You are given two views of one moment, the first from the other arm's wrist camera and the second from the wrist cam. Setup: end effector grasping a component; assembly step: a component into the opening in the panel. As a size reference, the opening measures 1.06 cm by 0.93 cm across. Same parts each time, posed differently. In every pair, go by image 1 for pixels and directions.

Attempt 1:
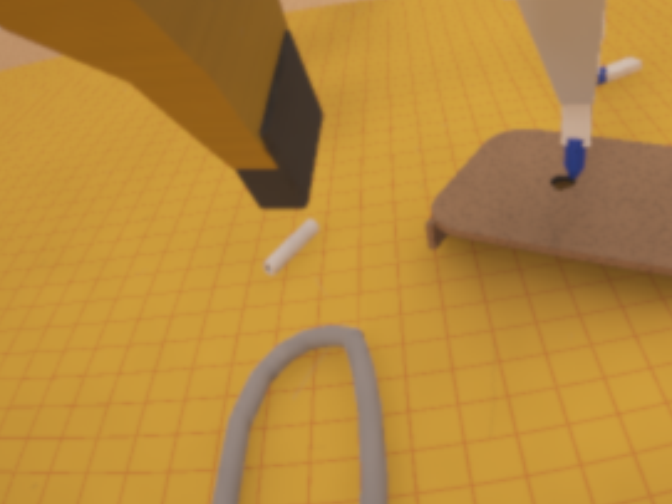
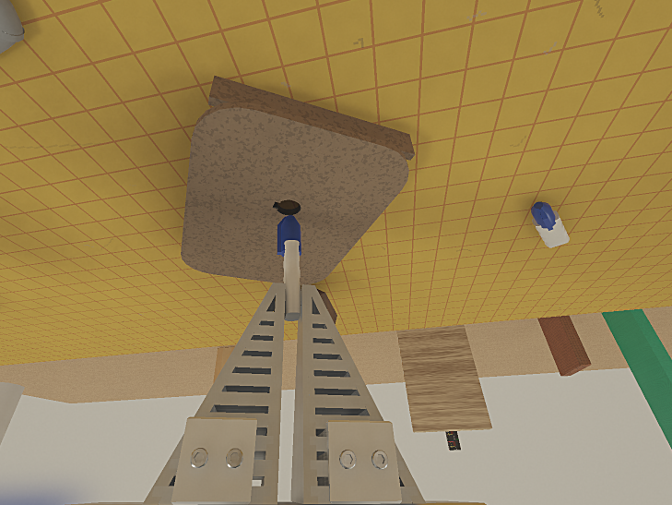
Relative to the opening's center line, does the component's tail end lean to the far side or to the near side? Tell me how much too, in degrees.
2 degrees to the far side

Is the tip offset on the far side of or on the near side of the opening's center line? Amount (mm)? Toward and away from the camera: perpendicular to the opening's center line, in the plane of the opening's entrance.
0.6 mm to the far side

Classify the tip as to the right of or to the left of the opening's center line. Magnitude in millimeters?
4.0 mm right
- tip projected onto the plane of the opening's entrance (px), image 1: [573, 180]

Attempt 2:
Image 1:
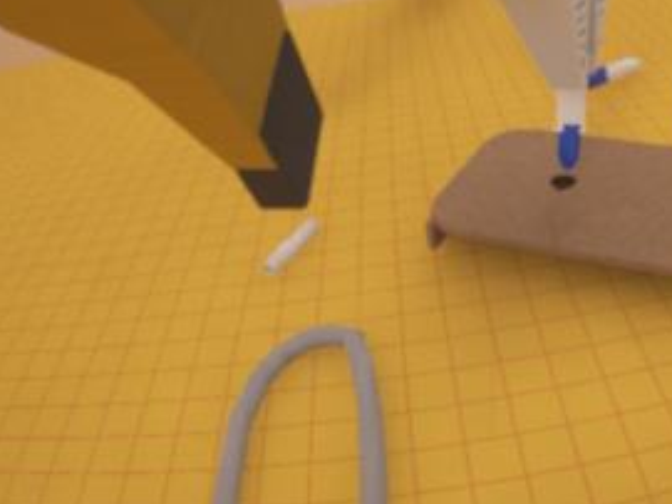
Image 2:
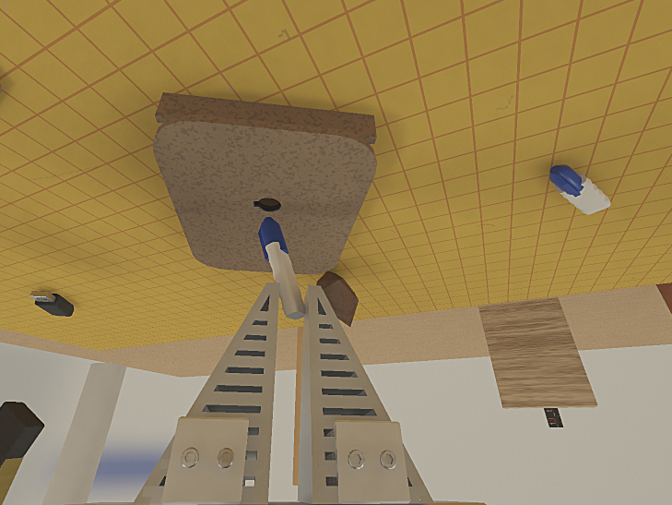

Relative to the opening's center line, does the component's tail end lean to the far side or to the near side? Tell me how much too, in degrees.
18 degrees to the far side

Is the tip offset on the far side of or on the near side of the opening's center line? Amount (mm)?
0.6 mm to the near side

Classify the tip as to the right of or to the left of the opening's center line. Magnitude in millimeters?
1.6 mm right
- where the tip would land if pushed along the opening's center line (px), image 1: [567, 182]

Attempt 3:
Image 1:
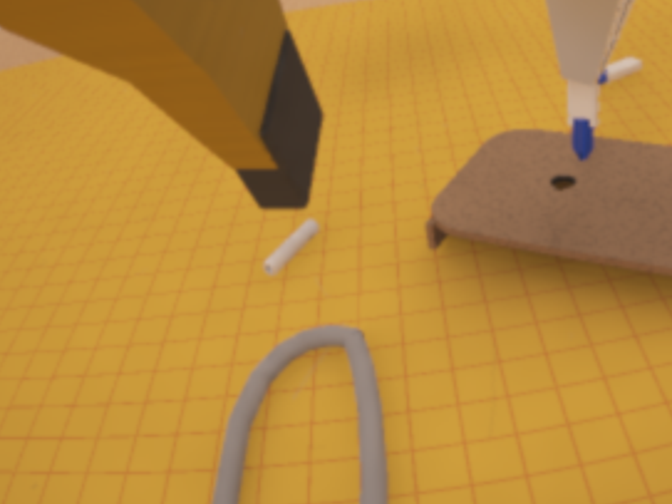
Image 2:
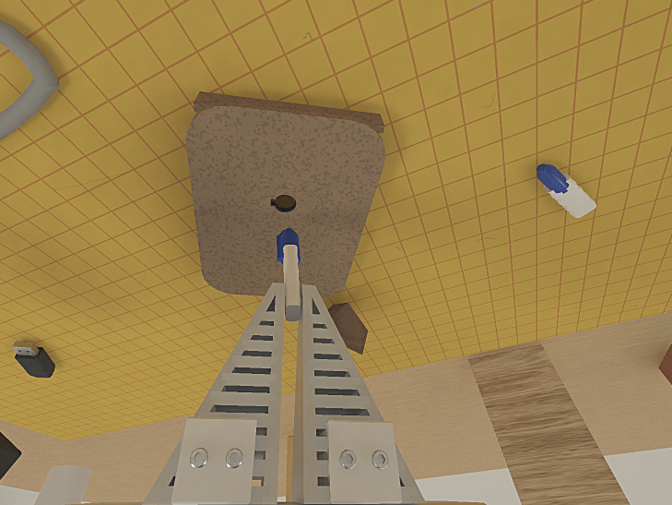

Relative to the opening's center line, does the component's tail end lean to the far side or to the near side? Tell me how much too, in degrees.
3 degrees to the far side

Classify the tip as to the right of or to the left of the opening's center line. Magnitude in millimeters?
7.5 mm right
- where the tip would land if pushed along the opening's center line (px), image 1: [583, 180]

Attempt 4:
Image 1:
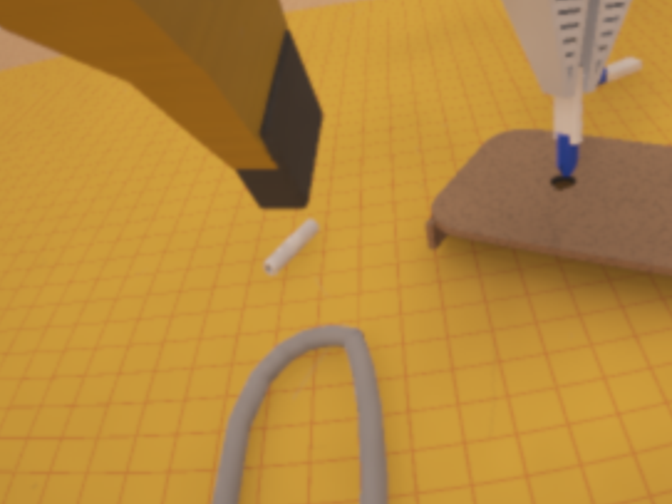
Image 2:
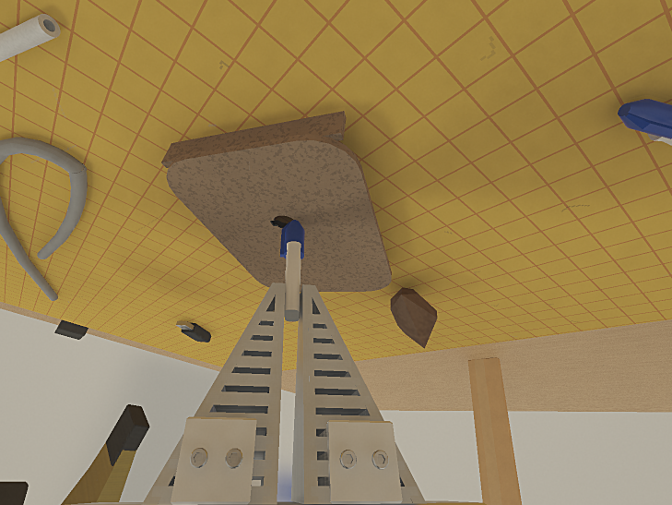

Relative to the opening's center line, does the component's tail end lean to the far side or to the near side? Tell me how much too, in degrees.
9 degrees to the far side

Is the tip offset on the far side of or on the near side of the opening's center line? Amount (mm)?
4.7 mm to the far side

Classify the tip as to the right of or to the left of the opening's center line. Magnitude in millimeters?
1.6 mm right
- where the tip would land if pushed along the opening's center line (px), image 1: [567, 175]
